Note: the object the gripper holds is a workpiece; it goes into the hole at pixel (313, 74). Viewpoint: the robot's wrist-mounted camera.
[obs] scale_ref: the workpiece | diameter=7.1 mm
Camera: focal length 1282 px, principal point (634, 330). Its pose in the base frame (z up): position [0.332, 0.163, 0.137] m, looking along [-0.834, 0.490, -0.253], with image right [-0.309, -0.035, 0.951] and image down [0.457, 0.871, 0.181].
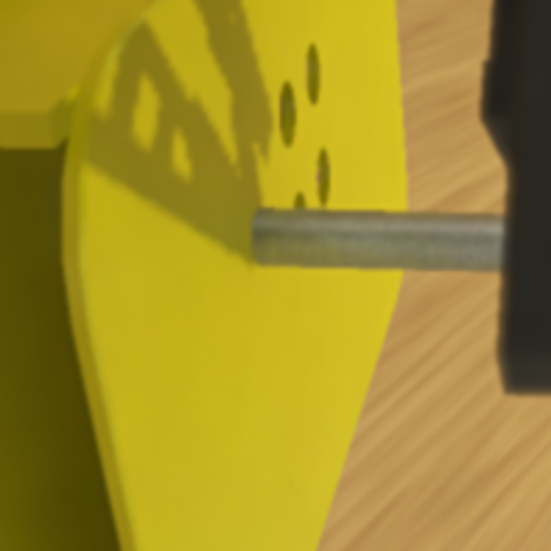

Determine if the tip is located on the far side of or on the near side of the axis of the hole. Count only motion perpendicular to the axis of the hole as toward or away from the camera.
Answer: Near side
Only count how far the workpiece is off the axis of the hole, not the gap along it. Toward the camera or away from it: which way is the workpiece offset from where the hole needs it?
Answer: Toward
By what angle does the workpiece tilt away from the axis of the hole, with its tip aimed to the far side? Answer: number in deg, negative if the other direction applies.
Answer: 0
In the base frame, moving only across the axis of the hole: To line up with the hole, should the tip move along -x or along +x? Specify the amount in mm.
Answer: -x, 32.8 mm
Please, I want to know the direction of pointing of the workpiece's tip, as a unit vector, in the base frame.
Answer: [0.31, 0.01, -0.95]
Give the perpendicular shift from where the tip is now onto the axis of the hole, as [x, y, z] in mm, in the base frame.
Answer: [-32.8, -8.8, -10.9]
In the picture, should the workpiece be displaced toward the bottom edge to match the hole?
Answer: No
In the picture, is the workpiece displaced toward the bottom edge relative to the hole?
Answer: Yes
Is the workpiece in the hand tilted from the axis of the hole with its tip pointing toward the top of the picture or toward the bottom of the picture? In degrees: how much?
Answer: 0°
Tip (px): (259, 237)
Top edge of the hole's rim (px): (313, 42)
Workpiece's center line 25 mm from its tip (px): (468, 242)
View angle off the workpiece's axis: 75°
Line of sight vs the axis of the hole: 77°
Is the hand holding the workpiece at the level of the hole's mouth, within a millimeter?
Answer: Yes
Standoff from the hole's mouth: 0.1 mm
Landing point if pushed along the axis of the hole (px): (258, 237)
